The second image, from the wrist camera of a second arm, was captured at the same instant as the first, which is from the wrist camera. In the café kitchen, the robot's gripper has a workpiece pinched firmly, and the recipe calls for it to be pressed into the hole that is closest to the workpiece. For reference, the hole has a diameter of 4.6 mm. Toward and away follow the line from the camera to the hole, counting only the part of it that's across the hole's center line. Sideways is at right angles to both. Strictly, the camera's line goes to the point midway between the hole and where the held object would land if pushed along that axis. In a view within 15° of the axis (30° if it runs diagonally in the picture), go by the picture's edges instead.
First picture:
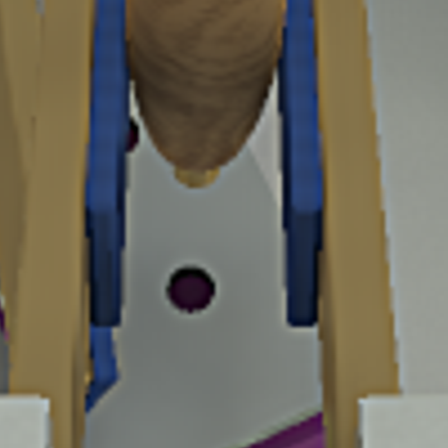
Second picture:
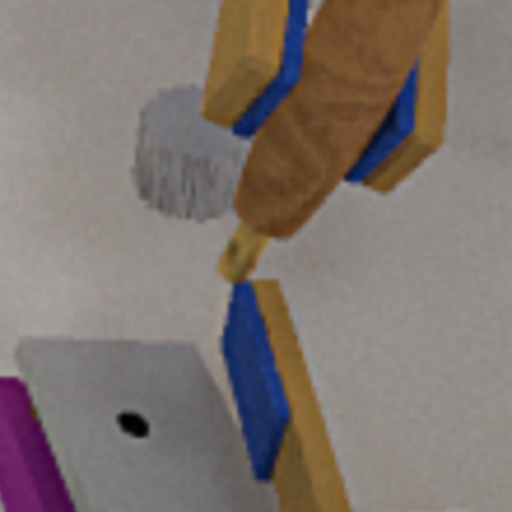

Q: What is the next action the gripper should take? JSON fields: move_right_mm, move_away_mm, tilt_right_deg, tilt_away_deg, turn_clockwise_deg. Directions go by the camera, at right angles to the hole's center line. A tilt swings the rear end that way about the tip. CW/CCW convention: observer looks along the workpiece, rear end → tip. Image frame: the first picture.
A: {"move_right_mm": -0.6, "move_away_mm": -1.6, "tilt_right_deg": -1, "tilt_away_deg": -1, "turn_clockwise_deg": 0}

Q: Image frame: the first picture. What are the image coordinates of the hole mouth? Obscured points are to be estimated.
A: (190, 289)

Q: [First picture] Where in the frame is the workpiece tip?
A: (196, 166)

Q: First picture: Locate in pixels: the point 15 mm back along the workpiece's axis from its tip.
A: (200, 94)

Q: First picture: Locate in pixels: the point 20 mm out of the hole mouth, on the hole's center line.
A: (189, 217)

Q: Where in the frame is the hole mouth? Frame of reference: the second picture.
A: (133, 424)

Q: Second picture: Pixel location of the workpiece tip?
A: (231, 272)

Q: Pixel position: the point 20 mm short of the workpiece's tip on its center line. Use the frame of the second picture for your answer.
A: (310, 135)

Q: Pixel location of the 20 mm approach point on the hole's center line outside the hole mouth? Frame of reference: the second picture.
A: (204, 315)

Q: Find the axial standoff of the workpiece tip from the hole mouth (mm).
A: 28.1 mm

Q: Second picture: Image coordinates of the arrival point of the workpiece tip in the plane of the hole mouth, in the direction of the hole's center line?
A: (128, 431)

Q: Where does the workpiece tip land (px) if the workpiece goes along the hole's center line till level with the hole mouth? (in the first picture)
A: (197, 272)

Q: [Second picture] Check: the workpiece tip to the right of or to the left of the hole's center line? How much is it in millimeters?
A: 0.0 mm

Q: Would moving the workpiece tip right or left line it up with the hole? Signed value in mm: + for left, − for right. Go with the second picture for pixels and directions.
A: 0.0
